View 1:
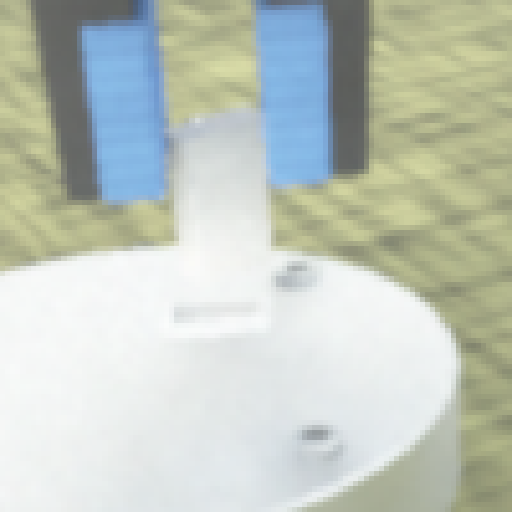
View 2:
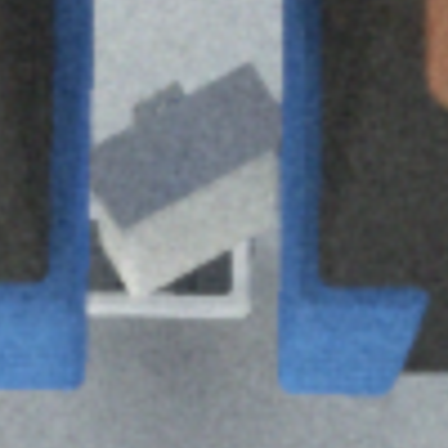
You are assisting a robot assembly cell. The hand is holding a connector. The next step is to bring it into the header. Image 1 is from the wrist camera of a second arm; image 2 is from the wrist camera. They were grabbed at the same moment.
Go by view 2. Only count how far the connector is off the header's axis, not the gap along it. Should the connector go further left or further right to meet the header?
left

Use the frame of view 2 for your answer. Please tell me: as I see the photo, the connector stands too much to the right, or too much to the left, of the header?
Too much to the right

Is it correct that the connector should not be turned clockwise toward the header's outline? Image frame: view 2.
No

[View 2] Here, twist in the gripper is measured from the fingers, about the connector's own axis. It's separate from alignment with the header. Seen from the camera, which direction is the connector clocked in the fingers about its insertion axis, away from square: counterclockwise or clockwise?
counterclockwise

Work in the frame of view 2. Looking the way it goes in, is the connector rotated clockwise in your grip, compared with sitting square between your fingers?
No

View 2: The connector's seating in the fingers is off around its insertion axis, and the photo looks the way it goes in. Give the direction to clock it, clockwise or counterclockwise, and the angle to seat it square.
clockwise, 30.4°
